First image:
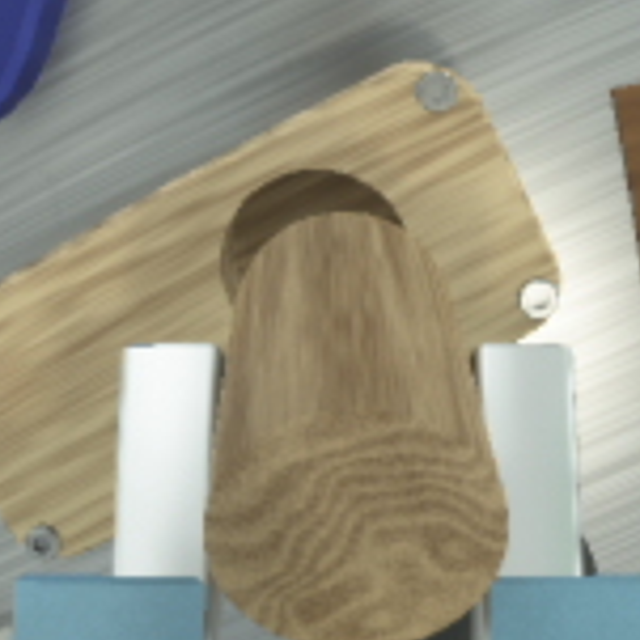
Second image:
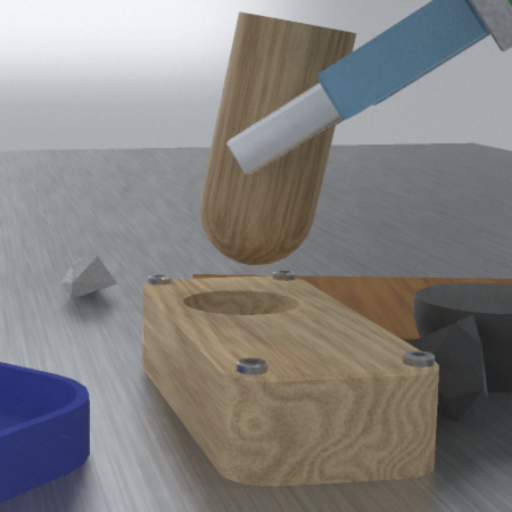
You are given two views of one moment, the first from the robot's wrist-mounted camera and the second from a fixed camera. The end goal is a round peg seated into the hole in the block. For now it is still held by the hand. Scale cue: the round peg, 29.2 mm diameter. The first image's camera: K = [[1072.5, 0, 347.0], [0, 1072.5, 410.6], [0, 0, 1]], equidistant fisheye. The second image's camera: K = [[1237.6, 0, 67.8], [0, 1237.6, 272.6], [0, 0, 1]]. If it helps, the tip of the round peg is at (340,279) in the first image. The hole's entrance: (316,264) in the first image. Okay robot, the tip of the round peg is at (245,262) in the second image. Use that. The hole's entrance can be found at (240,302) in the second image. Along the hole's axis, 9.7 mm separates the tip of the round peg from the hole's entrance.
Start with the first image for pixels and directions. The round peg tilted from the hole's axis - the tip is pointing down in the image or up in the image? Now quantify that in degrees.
Up, 11 deg
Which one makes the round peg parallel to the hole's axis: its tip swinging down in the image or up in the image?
Down
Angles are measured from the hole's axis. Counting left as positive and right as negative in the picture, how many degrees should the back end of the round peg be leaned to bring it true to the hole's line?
2°
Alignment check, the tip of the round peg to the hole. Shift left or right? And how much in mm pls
Left, 4 mm
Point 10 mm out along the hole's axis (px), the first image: (314,278)
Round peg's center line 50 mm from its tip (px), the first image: (352,472)
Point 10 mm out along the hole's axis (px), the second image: (241,263)
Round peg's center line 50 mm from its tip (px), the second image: (287,68)
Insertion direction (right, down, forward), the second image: [0.01, 0.98, 0.19]
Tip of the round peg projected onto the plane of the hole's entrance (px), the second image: (244,299)
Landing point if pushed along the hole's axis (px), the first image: (341,265)
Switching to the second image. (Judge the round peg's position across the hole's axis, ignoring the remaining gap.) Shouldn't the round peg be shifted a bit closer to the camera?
Yes
